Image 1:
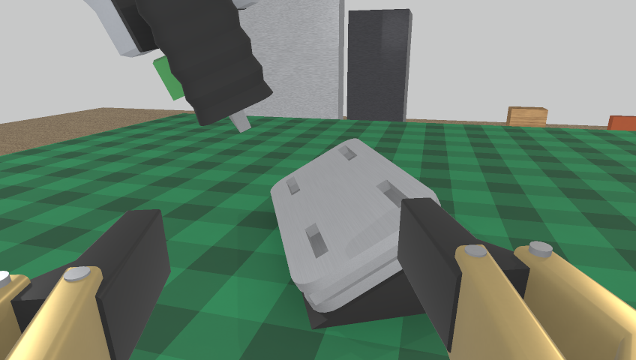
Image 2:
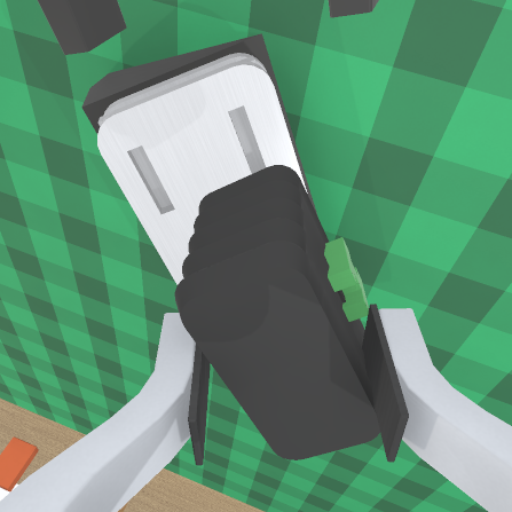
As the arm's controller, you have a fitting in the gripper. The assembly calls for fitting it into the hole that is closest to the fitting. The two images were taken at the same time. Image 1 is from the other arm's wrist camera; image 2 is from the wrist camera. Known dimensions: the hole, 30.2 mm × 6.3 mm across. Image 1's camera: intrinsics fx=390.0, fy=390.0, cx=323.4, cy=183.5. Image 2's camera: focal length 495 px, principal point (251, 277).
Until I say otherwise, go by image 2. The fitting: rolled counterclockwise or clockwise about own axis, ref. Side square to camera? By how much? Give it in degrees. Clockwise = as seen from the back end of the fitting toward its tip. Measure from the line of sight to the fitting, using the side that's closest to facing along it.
Counterclockwise, 22°
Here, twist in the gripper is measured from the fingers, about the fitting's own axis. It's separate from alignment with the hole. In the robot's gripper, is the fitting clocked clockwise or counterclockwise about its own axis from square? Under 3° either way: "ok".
Counterclockwise
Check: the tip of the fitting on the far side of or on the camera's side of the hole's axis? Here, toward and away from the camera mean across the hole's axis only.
Far side
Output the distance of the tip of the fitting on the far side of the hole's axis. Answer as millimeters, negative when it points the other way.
7
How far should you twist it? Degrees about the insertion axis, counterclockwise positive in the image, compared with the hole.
-7
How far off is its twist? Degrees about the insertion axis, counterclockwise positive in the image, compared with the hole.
+7
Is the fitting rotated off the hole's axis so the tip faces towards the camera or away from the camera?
Away
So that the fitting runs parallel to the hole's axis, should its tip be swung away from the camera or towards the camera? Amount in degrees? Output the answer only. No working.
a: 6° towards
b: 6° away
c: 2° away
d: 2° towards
a
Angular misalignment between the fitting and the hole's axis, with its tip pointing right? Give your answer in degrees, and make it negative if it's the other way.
8
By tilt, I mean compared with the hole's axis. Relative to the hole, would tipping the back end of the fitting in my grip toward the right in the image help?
Yes
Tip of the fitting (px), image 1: (239, 123)
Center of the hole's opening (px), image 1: (315, 239)
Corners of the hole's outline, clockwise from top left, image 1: (304, 229), (315, 222), (328, 250), (316, 258)
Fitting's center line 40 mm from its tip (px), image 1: (193, 27)
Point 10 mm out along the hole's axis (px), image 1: (305, 222)
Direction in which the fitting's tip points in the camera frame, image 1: [0.34, 0.82, 0.46]
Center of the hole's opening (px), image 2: (249, 144)
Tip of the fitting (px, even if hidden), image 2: (284, 246)
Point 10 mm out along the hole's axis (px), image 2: (252, 154)
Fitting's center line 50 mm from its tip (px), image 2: (288, 362)
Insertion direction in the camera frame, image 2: [-0.12, -0.61, 0.79]
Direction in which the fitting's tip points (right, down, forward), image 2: [0.03, -0.56, 0.83]
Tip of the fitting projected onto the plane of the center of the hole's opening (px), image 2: (257, 160)
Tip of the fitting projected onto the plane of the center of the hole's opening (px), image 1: (311, 233)
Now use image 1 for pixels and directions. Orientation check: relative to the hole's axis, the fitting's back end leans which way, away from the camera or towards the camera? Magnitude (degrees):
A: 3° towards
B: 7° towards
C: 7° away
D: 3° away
B
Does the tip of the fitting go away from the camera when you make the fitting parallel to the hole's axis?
No
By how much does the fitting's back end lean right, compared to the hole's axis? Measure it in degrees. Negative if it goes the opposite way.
7
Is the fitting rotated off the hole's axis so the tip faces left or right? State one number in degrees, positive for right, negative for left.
-7
